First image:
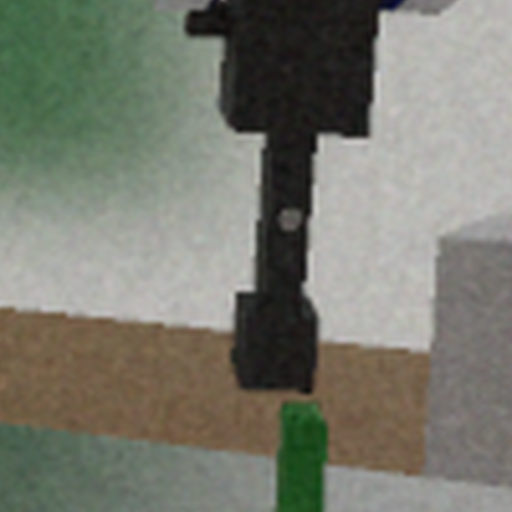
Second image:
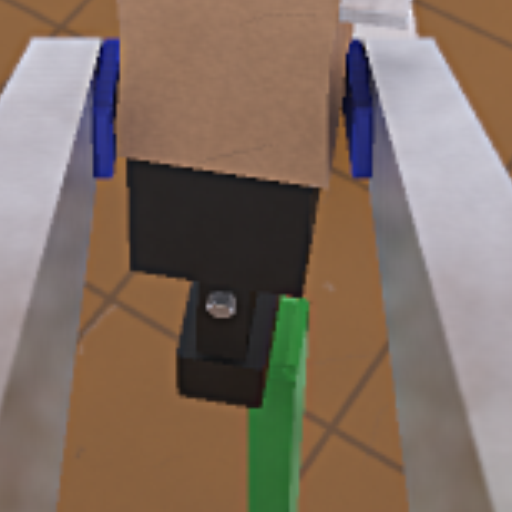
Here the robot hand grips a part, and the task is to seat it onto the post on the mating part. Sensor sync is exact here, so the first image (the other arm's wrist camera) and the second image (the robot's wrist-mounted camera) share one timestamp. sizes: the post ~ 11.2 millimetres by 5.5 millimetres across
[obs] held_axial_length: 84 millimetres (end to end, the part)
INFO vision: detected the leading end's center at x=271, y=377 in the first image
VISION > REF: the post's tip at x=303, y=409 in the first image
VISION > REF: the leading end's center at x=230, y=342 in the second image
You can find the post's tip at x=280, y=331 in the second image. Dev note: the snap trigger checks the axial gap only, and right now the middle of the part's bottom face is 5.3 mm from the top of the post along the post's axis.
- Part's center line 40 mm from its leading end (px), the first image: x=295, y=63
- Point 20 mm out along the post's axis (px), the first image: x=310, y=258
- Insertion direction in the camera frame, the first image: [-0.02, 0.97, 0.24]
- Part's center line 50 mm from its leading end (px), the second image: x=240, y=77
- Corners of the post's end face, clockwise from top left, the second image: x=266, y=289, x=308, y=296, x=294, y=374, x=251, y=367
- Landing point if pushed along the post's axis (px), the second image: x=230, y=367
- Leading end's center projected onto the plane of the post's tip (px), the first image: x=269, y=417
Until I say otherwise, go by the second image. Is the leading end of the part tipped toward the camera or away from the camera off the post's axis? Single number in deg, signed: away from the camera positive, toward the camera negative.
3
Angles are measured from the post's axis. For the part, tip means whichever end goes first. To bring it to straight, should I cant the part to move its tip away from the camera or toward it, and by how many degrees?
Tip toward the camera, 3°
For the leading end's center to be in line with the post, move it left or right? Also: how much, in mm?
Right, 5.8 mm
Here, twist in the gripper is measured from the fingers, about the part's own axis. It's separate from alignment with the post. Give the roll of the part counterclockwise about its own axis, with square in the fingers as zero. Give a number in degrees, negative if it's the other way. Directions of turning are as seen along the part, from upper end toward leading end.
-10
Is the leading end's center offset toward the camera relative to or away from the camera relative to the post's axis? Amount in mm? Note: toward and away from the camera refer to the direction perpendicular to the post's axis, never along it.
Toward, 4.9 mm
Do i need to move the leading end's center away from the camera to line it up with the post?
Yes
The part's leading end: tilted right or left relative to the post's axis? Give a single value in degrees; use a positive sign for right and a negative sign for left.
-1
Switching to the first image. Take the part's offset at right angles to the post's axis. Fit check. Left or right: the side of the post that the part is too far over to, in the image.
Left
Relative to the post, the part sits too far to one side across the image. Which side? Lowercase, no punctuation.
left
